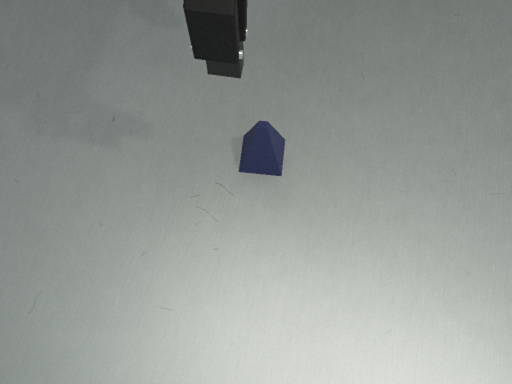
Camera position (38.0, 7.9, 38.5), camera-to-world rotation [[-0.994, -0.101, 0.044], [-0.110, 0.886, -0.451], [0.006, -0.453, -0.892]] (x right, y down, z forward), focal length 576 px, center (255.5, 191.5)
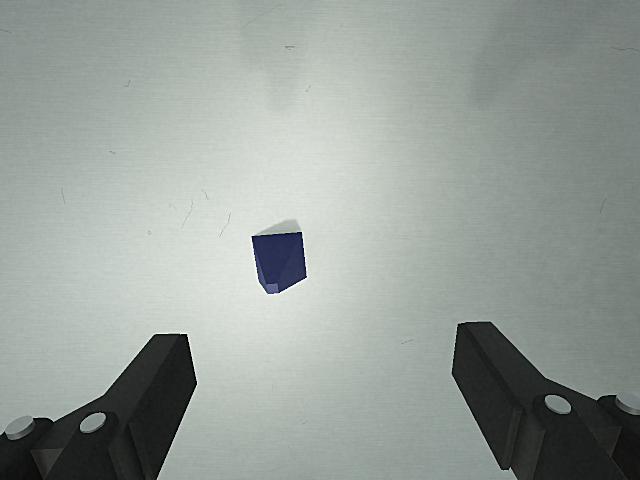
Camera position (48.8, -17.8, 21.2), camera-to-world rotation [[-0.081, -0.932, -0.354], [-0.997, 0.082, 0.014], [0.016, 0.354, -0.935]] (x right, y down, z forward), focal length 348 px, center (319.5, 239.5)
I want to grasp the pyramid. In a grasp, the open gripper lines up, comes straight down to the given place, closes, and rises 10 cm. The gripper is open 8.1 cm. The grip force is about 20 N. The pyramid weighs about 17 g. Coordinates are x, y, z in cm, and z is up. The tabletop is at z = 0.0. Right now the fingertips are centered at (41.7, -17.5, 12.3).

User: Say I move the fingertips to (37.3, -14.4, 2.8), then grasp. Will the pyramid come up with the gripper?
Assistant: No.

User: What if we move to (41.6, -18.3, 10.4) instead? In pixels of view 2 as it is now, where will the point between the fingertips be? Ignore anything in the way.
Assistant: (344, 318)

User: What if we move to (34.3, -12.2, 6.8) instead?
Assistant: (233, 405)

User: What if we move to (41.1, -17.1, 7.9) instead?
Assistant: (313, 297)

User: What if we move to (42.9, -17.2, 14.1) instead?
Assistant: (307, 361)

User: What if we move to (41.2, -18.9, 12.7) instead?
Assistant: (372, 372)

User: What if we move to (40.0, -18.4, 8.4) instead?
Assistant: (343, 324)

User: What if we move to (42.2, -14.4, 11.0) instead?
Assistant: (229, 321)
